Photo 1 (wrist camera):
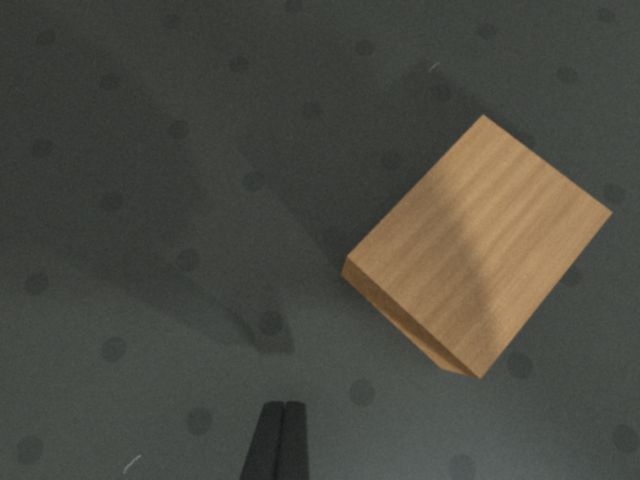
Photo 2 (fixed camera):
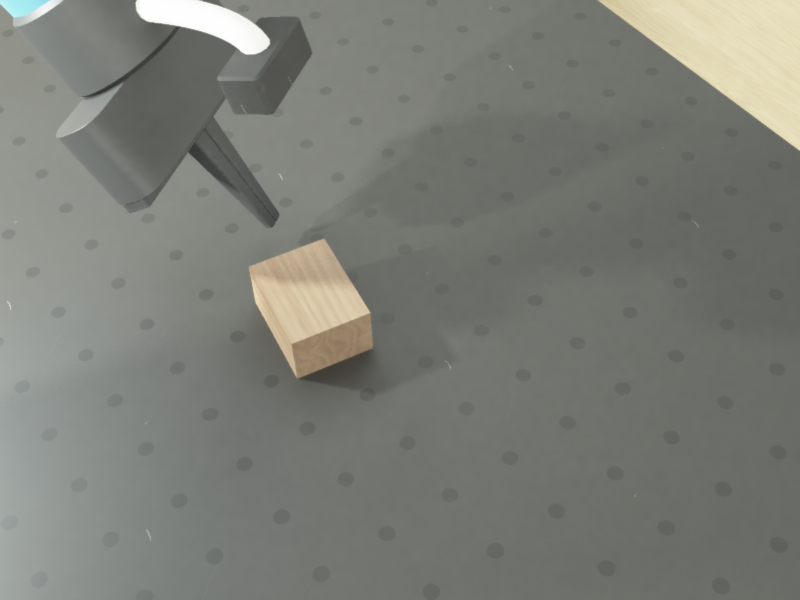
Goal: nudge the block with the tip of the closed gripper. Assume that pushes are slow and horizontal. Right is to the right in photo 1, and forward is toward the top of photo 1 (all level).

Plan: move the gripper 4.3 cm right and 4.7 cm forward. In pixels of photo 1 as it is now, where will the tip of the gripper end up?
[421, 246]

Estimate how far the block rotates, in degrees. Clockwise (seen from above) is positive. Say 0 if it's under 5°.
10

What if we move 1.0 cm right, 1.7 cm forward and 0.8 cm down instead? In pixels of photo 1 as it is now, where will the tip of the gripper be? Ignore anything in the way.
[321, 344]

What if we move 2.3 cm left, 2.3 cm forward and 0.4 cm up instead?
[208, 322]

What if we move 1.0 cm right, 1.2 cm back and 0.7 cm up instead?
[320, 461]

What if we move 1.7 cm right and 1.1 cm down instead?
[342, 399]

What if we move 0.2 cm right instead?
[291, 406]
